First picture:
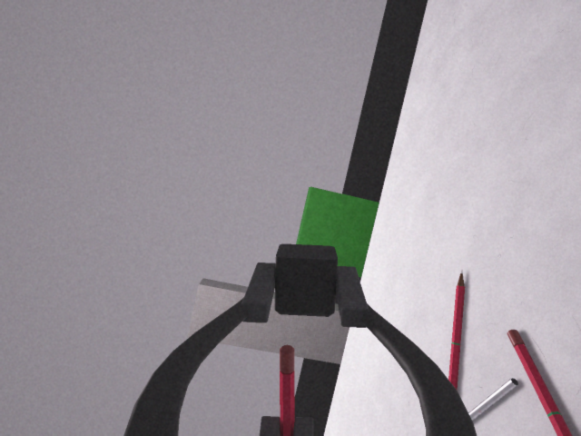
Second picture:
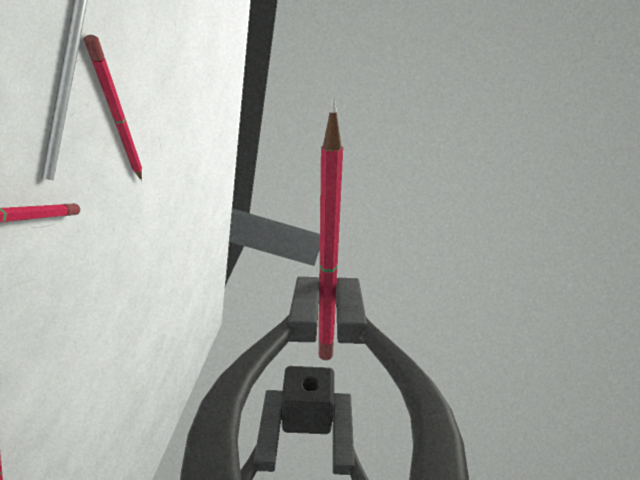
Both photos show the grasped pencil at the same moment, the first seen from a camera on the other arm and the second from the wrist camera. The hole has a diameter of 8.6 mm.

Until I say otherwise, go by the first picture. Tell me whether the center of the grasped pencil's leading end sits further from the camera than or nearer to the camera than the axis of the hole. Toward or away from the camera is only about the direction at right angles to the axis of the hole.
Further
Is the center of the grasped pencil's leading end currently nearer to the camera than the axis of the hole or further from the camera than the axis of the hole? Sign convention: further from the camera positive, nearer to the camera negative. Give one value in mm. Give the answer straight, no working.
1.4
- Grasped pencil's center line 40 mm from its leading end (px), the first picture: (287, 417)
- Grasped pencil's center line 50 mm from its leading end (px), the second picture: (327, 283)
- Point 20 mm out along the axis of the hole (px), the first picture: (301, 343)
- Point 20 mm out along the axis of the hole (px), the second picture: (311, 361)
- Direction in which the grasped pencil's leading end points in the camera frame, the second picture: [-0.02, 0.81, 0.59]
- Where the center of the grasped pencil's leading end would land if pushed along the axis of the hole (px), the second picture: (323, 382)
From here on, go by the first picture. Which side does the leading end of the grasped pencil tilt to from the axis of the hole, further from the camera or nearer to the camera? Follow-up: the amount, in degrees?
0°
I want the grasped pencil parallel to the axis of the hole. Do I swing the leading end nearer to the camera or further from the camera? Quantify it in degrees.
0°
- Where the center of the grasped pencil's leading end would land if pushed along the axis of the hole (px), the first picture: (288, 304)
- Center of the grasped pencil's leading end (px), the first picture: (287, 347)
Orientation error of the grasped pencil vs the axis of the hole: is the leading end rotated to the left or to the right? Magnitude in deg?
Left, 2°
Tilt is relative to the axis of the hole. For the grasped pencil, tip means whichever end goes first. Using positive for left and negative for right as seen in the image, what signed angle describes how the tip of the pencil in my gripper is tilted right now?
2°
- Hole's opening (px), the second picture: (310, 383)
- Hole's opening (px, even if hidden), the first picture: (302, 306)
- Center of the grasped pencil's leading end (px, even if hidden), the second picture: (325, 355)
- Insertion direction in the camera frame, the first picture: [0.04, -0.98, -0.18]
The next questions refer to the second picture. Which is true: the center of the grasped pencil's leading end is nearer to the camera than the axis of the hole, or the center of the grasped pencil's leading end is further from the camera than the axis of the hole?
Further
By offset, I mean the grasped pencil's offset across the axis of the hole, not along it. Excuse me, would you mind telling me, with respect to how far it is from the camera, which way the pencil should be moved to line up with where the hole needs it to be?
Nearer the camera
